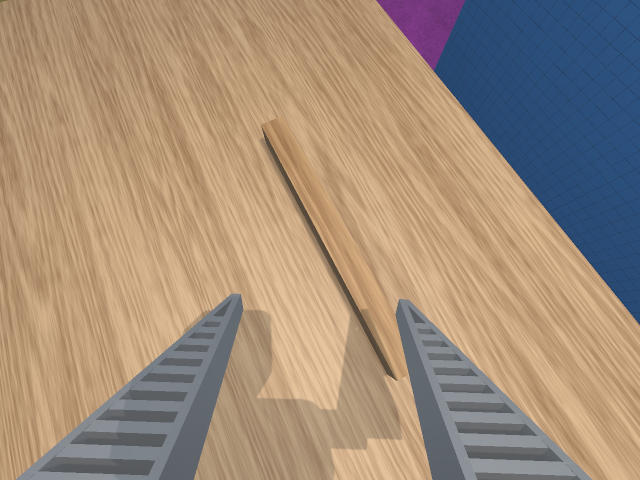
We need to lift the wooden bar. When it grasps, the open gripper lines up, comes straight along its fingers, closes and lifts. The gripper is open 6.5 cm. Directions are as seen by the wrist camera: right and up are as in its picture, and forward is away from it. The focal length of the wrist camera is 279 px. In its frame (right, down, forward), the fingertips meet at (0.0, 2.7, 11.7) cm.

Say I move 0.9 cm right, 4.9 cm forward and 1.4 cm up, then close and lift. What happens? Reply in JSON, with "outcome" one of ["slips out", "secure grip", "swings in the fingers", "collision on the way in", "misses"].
{"outcome": "misses"}
